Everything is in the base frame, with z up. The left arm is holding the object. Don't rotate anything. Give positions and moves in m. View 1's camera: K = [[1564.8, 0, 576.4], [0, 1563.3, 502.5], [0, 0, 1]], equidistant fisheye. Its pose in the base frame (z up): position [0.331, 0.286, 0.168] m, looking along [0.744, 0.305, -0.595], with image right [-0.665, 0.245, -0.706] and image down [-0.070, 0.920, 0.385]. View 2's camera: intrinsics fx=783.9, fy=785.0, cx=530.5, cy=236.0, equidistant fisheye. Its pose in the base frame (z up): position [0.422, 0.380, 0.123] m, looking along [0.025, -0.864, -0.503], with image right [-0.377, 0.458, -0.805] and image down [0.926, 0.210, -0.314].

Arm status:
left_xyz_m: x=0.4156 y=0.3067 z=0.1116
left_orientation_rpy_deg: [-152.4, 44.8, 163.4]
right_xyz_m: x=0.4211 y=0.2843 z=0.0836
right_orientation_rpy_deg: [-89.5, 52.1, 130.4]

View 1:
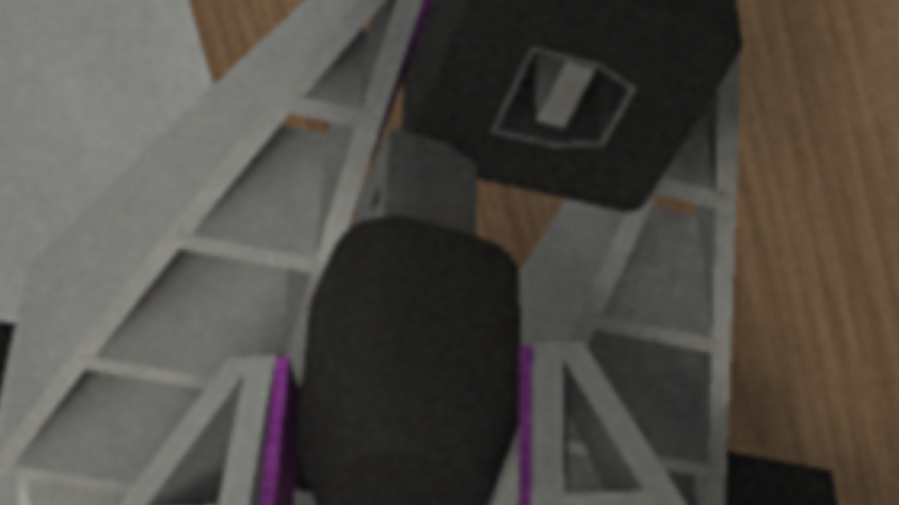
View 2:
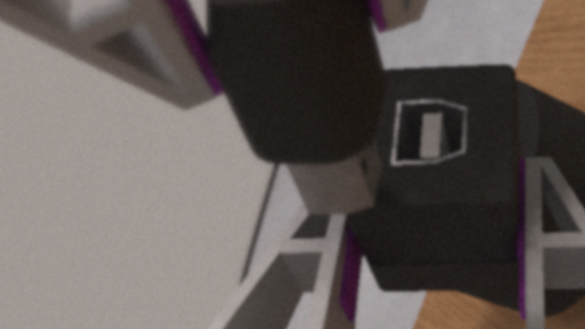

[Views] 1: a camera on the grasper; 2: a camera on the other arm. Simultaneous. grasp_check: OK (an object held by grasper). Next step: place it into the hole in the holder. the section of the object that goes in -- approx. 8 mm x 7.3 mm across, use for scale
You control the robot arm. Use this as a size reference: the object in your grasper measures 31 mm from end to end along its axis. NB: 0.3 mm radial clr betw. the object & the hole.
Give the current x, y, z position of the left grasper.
x=0.4156 y=0.3067 z=0.1116
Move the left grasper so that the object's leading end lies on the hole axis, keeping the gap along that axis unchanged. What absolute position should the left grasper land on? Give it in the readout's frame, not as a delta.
x=0.4051 y=0.3054 z=0.1052
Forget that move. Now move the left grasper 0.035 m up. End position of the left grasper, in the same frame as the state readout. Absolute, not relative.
x=0.4156 y=0.3067 z=0.1466
